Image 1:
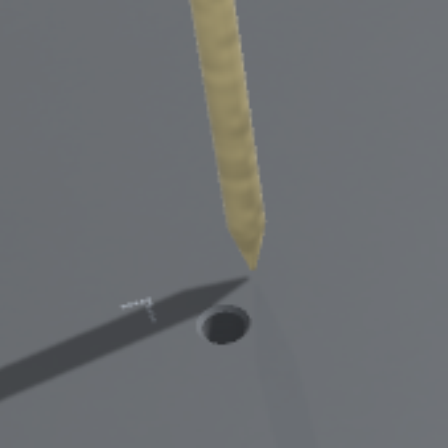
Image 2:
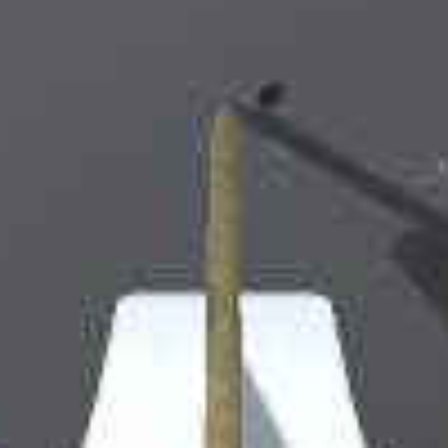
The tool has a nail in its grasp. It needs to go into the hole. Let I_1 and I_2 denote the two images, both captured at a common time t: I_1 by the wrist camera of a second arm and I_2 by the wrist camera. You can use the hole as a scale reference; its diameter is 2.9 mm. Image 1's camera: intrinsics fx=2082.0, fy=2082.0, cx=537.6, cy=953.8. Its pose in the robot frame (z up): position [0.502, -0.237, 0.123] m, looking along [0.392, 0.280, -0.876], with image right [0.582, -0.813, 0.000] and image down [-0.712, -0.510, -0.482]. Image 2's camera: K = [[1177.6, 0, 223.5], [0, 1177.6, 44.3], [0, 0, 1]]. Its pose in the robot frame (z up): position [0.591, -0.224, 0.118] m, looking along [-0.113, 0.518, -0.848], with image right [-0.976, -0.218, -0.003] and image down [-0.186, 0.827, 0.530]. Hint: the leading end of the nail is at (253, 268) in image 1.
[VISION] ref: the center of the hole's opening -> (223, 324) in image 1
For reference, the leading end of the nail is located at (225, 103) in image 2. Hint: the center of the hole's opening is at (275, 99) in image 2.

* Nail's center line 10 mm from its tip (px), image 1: (233, 143)
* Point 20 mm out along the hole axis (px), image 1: (176, 61)
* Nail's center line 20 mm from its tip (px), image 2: (224, 243)
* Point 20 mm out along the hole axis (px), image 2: (283, 238)
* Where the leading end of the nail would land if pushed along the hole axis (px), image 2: (225, 100)
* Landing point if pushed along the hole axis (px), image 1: (254, 275)
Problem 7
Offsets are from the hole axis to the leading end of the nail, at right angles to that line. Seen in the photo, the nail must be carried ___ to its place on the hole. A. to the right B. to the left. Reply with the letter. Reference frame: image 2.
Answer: A
